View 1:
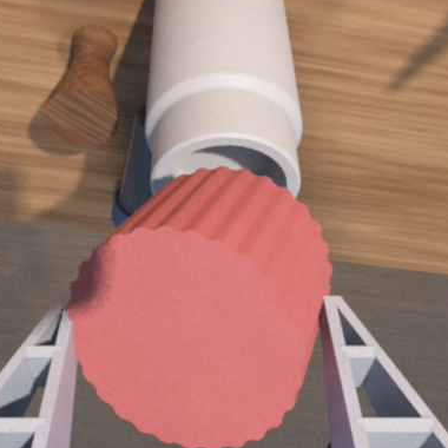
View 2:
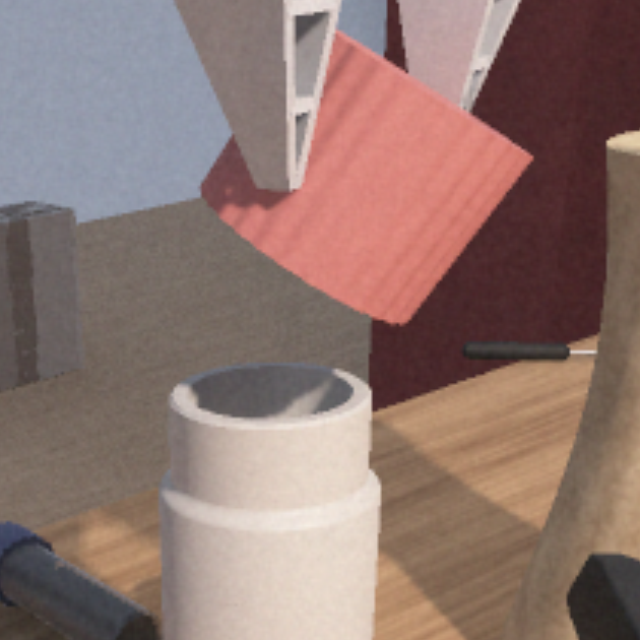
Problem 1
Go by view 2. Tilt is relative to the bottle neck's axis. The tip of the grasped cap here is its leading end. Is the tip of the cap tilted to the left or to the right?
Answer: The tip is tilted to the left.

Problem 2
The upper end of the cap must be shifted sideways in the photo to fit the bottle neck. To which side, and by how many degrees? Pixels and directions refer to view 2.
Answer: Left, 33.9°

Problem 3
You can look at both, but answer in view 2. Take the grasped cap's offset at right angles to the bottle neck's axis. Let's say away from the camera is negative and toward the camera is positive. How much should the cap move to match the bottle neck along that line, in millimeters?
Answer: -3.8 mm

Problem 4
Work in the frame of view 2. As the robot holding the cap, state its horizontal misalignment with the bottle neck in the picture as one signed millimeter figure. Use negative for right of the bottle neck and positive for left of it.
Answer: -5.3 mm

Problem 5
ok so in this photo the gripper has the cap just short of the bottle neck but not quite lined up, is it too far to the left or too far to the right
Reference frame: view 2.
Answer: too far to the right

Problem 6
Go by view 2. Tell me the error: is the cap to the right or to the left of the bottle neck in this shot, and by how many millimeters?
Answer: To the right, 5.3 millimeters
